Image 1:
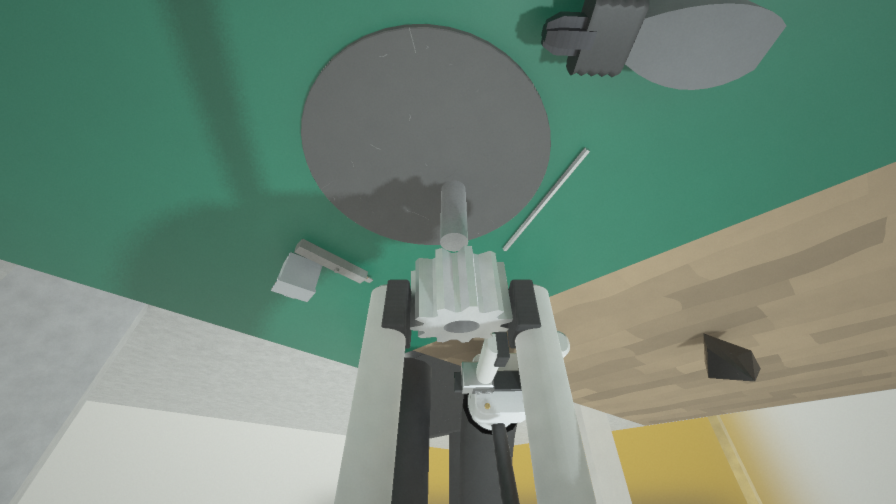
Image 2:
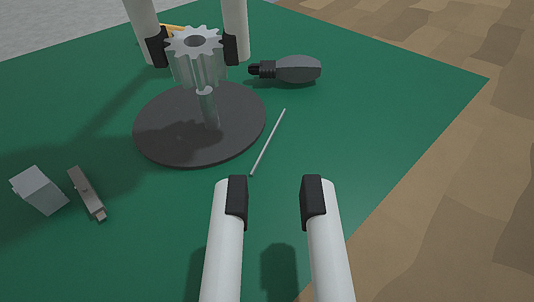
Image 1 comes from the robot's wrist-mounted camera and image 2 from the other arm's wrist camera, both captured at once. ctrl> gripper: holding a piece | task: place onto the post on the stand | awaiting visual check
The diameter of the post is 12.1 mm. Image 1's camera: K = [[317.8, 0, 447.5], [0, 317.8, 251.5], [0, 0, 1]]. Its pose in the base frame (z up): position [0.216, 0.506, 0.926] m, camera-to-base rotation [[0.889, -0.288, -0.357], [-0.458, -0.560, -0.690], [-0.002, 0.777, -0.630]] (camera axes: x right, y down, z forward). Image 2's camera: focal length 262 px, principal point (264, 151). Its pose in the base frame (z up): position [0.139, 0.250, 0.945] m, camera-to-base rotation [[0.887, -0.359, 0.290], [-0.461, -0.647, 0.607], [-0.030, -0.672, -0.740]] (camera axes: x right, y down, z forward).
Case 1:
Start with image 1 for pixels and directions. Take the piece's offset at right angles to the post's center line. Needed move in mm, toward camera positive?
1.1 mm

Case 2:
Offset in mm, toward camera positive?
-1.1 mm

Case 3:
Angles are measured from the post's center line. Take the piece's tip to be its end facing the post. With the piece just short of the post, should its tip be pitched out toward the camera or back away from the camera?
Back away from the camera

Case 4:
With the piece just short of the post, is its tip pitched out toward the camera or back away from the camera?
Out toward the camera

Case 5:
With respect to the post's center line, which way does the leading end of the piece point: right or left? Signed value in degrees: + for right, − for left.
-2

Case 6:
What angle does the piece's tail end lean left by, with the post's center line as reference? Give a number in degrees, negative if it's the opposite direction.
-2
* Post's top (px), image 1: (454, 242)
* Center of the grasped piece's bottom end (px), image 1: (457, 271)
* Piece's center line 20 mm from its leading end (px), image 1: (461, 319)
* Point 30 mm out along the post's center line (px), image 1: (455, 304)
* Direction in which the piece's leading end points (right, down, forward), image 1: [-0.04, -0.84, 0.54]
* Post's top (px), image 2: (204, 90)
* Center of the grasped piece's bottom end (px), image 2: (201, 72)
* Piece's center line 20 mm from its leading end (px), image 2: (195, 45)
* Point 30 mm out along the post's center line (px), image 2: (194, 49)
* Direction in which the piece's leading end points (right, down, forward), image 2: [-0.02, 0.59, 0.81]
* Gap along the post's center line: 14.6 mm
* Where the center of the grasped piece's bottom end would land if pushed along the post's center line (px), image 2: (205, 90)
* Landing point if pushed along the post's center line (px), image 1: (457, 244)

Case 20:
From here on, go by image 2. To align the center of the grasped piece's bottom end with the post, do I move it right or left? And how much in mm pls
Left, 1.0 mm
